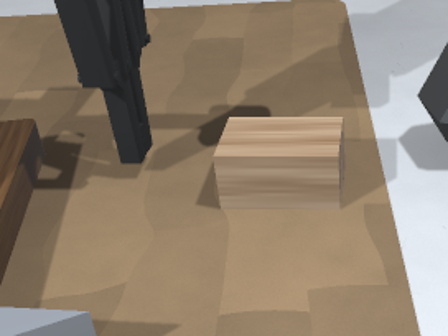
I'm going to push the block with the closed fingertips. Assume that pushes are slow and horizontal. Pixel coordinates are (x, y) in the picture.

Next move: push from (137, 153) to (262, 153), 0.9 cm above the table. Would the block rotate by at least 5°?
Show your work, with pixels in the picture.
In the picture, it goes mostly right.
The center of mass is at (283, 162). Projected to the push's height, it's at (284, 170).
The push's line passes above the center of mass.
Pushing right, above the center of mass, turns it clockwise.
Answer: Yes.
